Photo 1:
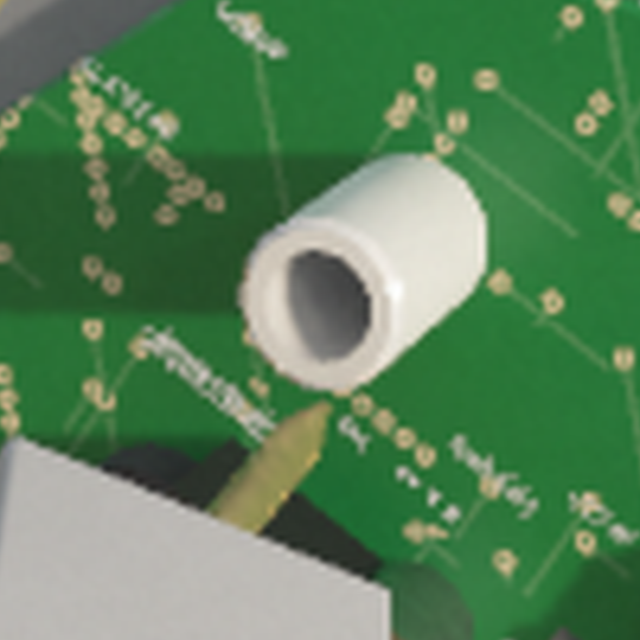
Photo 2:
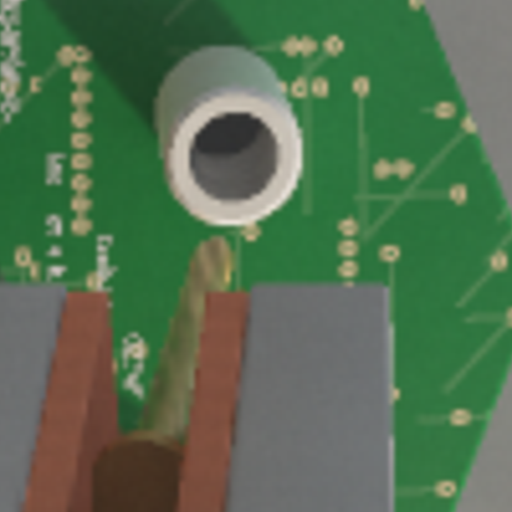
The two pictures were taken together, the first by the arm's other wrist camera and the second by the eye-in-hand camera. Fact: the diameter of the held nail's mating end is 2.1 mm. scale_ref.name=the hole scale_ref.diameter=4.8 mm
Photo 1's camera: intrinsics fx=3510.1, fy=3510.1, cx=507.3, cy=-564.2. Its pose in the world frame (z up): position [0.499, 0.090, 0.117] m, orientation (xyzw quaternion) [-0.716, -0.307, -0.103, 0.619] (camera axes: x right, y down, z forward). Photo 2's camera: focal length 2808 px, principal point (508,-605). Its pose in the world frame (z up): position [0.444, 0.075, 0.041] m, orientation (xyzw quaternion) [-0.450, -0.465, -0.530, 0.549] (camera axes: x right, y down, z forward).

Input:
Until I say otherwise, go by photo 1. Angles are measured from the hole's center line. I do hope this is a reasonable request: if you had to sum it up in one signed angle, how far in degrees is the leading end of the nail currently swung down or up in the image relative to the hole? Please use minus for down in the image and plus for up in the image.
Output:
+10.2°

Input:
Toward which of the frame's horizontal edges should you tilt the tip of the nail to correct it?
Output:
Toward the bottom edge

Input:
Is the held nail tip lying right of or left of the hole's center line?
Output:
right

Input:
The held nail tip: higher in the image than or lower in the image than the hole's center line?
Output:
lower

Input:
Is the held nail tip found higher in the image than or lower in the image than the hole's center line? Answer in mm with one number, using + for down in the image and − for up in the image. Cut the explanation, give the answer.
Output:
2.6
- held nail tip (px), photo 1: (326,404)
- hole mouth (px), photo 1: (318,306)
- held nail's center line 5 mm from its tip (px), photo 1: (277,465)
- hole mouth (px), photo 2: (233,157)
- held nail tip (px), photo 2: (219,239)
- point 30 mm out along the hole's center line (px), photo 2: (281,322)
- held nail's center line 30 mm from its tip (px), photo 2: (143,490)
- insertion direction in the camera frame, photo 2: [-0.16, 0.03, 0.99]
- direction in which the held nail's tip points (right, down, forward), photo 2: [0.00, -0.04, 1.00]
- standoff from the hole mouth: 4.3 mm
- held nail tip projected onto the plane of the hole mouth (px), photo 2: (214,217)
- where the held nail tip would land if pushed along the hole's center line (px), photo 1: (363,372)

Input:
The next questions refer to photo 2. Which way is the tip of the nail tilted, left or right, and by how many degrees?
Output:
Right, 9.4 degrees

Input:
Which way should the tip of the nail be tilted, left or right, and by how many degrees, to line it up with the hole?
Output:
Left, 9.4 degrees
